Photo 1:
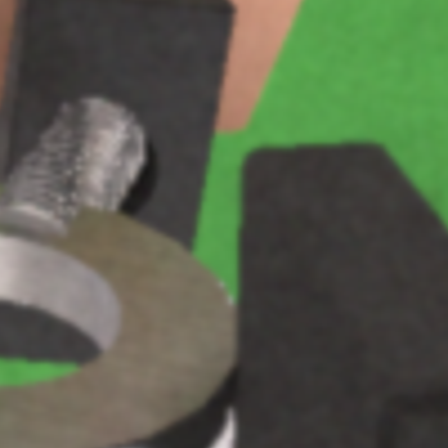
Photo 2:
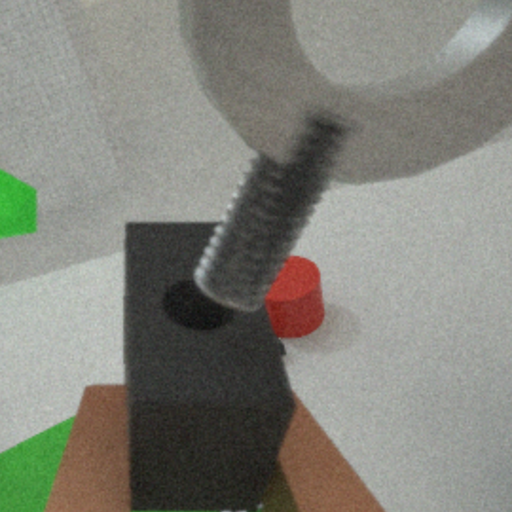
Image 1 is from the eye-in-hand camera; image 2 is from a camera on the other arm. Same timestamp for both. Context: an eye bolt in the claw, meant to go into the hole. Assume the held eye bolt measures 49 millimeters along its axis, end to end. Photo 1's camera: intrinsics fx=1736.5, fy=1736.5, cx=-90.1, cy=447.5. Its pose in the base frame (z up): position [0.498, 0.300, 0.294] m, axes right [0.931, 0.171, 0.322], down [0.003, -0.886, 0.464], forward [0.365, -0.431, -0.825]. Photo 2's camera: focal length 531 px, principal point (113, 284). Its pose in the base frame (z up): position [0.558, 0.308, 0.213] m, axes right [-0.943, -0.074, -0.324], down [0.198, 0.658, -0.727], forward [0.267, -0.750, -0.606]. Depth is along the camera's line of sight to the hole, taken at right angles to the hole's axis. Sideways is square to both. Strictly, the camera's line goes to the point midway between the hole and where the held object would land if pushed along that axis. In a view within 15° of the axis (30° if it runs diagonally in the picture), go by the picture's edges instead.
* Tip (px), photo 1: (97, 142)
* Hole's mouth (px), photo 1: (104, 173)
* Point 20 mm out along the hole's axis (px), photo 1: (132, 255)
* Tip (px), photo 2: (226, 290)
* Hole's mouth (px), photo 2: (199, 303)
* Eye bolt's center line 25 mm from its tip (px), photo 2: (354, 50)
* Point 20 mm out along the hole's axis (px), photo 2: (221, 151)
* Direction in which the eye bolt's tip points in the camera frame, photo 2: [-0.33, 0.81, 0.48]
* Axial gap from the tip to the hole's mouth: 6.0 mm
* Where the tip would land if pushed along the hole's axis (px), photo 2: (219, 329)
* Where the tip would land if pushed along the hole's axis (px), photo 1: (89, 121)
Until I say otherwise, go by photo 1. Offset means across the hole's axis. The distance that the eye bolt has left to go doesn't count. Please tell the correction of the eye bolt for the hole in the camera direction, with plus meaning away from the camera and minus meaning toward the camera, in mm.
+4.6 mm
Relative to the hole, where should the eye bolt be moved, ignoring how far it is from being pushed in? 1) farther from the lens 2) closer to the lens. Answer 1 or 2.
1
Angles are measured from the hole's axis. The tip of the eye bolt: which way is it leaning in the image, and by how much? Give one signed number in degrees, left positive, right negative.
-22°
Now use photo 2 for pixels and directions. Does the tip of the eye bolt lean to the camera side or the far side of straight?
It leans to the camera side, by 15°.
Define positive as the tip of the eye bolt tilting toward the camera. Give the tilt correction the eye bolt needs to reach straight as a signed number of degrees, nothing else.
-15
